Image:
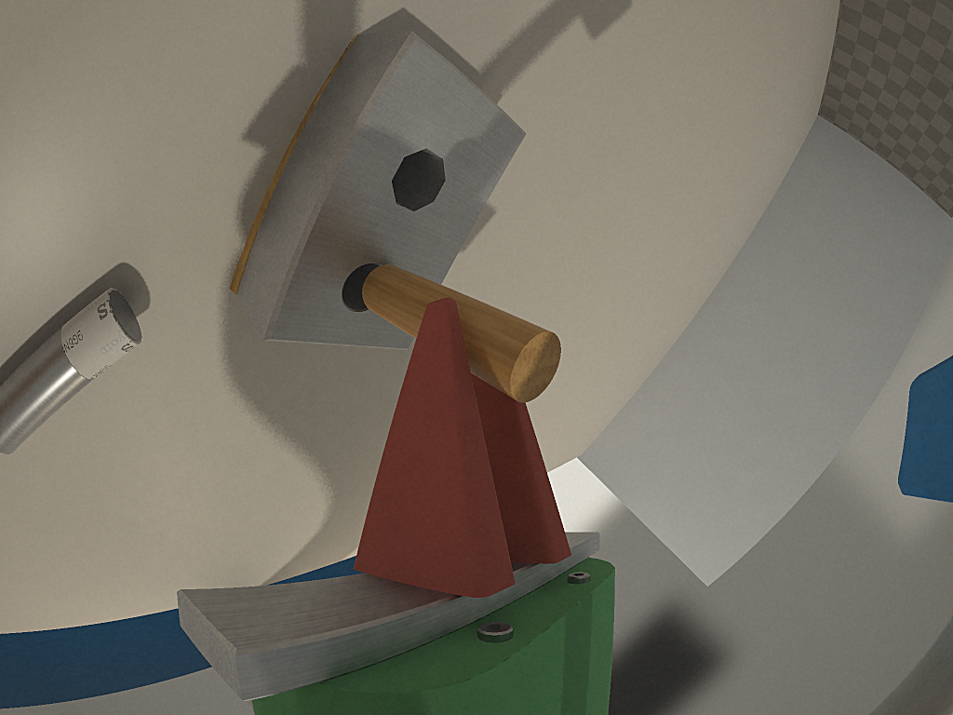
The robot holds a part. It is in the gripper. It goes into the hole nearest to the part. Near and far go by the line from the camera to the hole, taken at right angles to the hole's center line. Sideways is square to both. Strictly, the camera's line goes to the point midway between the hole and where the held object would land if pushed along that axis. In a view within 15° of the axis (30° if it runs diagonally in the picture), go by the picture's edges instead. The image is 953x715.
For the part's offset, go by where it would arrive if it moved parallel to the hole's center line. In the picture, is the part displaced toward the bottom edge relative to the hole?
No
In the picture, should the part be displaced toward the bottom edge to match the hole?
Yes
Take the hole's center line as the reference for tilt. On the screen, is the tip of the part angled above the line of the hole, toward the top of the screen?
No
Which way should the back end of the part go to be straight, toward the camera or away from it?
Away from the camera, by 12°.
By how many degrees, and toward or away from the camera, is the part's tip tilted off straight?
12 degrees, away from the camera.
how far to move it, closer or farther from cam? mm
closer, 3 mm
